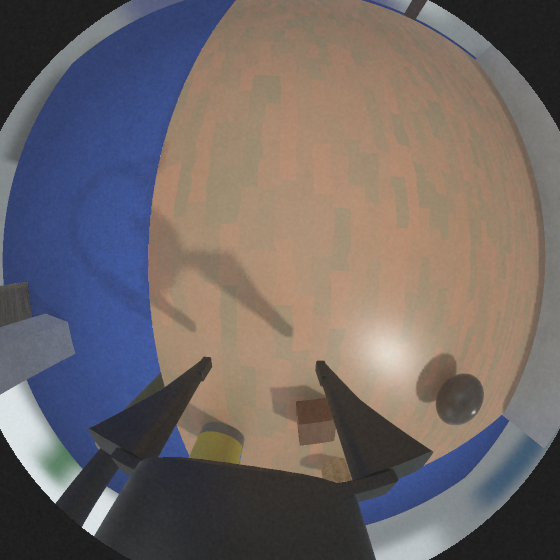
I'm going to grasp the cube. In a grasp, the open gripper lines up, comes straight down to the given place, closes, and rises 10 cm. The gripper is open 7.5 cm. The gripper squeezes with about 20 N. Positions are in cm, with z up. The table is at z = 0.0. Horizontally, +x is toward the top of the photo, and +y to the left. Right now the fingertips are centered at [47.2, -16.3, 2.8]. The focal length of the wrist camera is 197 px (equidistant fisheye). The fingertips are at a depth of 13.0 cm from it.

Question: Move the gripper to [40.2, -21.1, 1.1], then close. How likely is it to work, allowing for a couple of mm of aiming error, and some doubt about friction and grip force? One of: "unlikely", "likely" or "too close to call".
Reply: likely

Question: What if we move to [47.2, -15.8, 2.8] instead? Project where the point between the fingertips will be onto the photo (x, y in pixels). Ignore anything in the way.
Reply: [255, 365]

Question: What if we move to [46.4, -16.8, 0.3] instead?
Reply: [271, 358]
